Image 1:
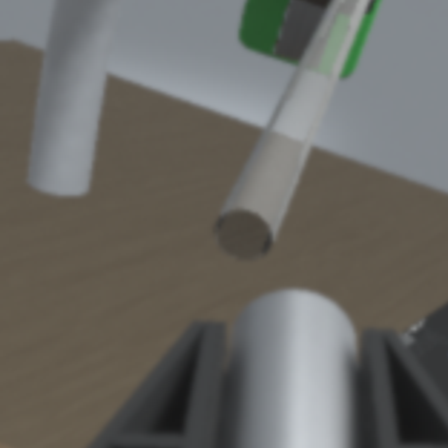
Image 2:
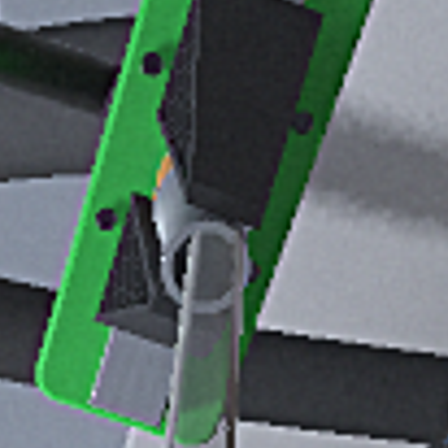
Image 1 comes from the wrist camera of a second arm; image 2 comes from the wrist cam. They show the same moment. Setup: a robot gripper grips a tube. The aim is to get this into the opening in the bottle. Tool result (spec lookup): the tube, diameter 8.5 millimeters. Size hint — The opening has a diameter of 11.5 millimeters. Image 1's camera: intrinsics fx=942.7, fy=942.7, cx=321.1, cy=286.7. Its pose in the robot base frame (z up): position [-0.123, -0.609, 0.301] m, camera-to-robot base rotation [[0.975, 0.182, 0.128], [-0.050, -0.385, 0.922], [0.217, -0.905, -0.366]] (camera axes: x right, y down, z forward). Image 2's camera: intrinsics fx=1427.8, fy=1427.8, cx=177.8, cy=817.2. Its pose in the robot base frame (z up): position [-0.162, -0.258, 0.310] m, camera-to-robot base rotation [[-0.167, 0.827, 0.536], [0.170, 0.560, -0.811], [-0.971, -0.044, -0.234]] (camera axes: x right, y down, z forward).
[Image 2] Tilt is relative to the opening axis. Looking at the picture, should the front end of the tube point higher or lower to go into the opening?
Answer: lower
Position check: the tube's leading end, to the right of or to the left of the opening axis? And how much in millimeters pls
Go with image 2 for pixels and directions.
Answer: 1.4 mm right
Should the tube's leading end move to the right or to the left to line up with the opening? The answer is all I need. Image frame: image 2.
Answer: Left
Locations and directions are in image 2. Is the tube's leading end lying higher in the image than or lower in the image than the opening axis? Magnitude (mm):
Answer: 7.3 mm higher
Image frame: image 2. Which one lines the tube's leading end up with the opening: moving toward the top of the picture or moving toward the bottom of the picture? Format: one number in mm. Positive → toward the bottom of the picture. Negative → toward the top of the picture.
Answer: 7.3
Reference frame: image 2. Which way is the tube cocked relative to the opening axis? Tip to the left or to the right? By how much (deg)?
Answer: 3 degrees right
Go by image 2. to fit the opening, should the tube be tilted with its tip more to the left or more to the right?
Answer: left
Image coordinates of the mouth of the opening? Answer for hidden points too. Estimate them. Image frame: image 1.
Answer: (292, 342)
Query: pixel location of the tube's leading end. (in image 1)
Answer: (243, 235)
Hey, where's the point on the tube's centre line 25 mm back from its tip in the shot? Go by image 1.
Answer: (276, 162)
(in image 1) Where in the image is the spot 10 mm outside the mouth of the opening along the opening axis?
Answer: (293, 297)
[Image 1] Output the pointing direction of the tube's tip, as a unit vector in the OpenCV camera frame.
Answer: [-0.15, 0.52, -0.84]
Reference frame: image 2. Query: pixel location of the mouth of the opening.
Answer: (205, 267)
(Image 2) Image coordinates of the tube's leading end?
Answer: (216, 251)
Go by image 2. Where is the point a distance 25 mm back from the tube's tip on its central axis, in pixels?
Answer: (210, 316)
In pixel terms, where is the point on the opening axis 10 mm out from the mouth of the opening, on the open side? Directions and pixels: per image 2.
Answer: (206, 281)
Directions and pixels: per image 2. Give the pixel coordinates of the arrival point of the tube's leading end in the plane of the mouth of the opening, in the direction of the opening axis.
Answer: (214, 221)
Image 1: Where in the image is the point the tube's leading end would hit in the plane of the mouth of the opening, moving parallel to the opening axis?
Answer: (231, 332)
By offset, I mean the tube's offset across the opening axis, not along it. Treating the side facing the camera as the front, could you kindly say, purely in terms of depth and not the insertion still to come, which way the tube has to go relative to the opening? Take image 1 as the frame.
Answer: Toward the back
